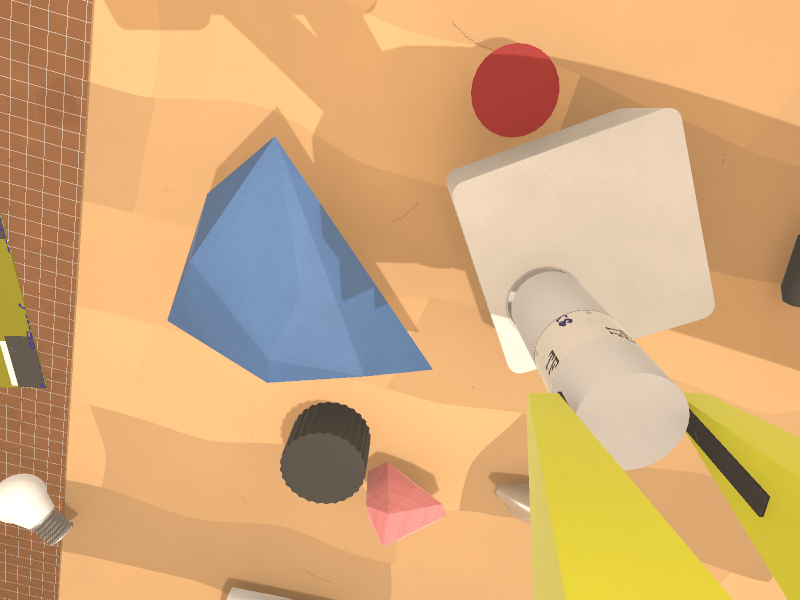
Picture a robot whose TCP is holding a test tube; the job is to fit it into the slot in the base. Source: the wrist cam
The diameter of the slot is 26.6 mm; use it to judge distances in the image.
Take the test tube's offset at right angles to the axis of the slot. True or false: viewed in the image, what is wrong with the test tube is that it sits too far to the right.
False
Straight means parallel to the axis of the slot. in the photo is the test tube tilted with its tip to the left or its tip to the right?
left
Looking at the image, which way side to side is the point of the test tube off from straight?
Left
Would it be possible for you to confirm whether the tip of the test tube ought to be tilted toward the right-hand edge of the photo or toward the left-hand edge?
It ought to be tilted toward the right-hand edge.
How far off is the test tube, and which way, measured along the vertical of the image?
5 mm toward the top
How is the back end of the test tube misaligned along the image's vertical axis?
Tilted down
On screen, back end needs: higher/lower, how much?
Higher, 2°
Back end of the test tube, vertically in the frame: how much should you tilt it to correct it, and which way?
2°, up
